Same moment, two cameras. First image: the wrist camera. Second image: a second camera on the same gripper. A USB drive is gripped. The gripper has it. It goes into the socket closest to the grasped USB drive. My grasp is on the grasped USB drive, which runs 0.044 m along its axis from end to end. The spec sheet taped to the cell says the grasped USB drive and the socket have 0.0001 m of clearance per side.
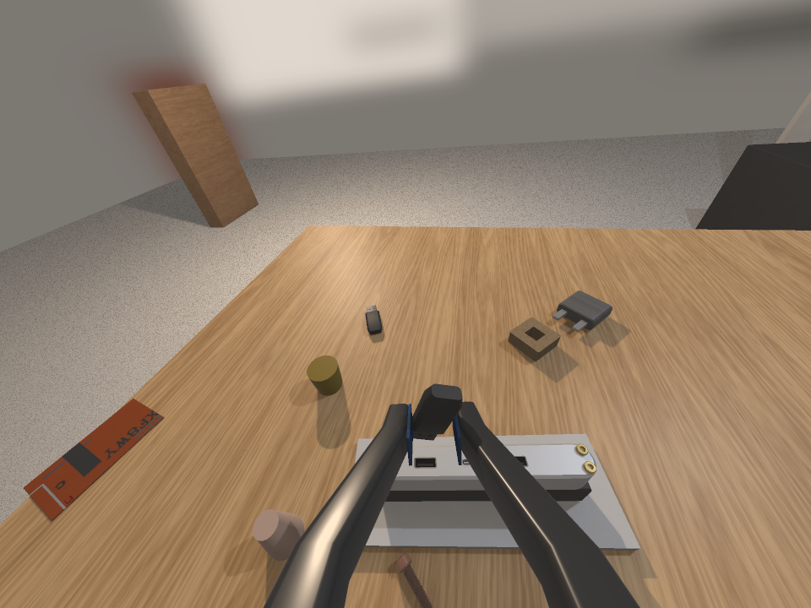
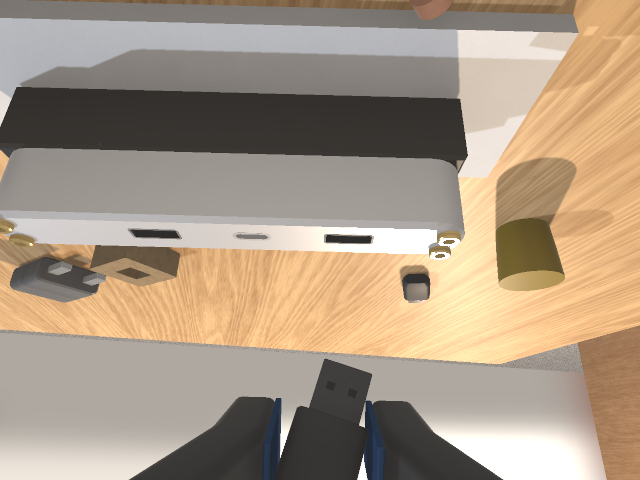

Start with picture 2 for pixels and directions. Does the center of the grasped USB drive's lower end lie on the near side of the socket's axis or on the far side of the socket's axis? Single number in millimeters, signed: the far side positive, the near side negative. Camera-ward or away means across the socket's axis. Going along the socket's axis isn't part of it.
1.5
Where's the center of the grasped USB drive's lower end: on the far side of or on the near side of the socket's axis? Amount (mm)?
Far side, 1.5 mm
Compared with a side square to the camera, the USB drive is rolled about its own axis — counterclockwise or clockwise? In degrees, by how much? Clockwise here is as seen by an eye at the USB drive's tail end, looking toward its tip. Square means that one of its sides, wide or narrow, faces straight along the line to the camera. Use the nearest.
Clockwise, 1°
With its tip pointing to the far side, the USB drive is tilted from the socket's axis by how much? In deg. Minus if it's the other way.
2
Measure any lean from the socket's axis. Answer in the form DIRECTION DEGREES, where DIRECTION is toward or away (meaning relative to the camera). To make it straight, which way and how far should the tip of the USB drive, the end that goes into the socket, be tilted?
toward 2
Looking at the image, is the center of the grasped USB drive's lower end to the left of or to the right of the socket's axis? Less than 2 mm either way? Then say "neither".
neither
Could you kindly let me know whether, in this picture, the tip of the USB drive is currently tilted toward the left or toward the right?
The tip is tilted toward the right.
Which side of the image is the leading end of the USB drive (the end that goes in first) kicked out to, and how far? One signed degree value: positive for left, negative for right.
-16°
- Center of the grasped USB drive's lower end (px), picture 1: (422, 435)
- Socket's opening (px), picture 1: (425, 462)
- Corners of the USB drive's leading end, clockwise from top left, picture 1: (411, 429), (433, 432), (433, 440), (411, 438)
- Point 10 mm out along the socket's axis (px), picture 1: (424, 456)
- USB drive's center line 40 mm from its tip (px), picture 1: (443, 397)
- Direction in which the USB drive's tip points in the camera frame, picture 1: [-0.18, 0.73, 0.65]
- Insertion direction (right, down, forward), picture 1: [0.10, 0.76, 0.64]
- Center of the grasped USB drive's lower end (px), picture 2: (347, 367)
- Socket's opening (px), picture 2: (348, 239)
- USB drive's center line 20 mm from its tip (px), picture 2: (322, 454)
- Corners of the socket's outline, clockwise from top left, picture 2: (326, 234), (372, 236), (370, 243), (325, 242)
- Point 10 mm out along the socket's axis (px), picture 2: (348, 273)
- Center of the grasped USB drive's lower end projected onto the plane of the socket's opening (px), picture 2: (347, 241)
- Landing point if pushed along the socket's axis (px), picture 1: (425, 460)
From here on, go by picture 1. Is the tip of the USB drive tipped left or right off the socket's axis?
Left
